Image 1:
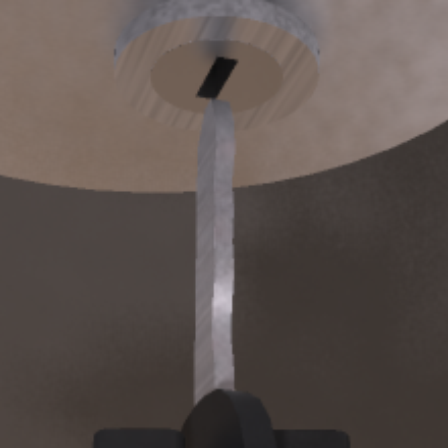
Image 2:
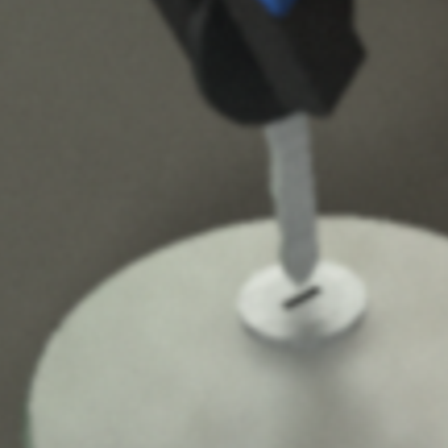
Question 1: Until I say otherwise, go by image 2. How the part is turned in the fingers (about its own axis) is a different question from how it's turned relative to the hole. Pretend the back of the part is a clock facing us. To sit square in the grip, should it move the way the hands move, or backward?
It should move backward, 17.8°.

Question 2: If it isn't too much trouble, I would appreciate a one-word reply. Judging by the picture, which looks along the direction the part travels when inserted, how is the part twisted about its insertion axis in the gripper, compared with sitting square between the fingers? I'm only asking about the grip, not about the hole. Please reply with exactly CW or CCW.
CW

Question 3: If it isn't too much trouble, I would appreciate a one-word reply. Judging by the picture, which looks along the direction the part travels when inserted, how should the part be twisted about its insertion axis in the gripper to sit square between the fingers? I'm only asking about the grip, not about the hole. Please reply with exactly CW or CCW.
CCW
